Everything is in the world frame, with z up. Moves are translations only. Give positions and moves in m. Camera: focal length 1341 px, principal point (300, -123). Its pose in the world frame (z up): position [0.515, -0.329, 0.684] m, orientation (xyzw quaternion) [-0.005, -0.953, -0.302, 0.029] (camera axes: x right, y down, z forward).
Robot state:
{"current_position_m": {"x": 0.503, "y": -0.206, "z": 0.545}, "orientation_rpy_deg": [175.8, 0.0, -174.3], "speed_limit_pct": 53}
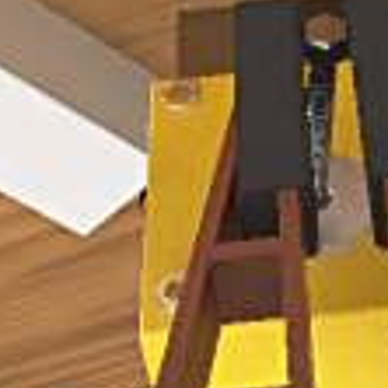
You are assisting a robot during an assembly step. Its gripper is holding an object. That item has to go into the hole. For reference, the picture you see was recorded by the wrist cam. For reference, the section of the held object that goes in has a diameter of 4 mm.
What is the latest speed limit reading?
53%

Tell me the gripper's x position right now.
0.503 m

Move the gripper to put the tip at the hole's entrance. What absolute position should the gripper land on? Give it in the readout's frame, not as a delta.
{"x": 0.502, "y": -0.201, "z": 0.543}
